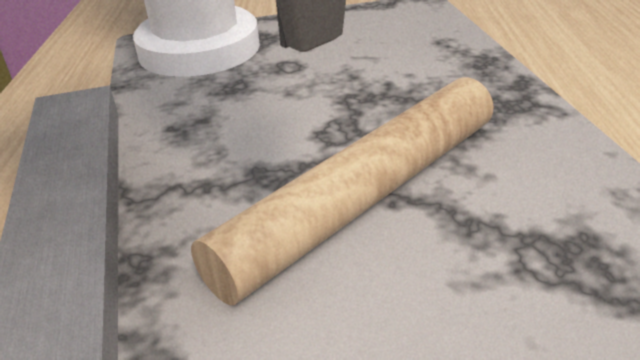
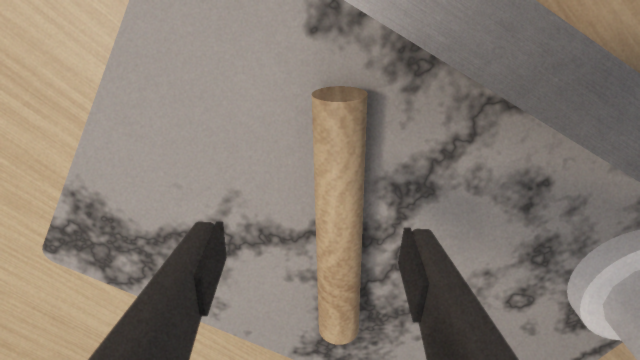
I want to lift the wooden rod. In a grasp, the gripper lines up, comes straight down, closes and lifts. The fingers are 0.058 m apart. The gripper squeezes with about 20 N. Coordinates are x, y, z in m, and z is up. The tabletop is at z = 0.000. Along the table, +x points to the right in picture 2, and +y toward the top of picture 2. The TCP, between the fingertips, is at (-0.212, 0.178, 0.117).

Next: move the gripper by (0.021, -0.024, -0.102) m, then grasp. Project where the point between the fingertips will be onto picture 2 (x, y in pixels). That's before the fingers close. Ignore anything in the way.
(352, 169)

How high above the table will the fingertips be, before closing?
0.015 m

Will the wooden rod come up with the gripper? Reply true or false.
true
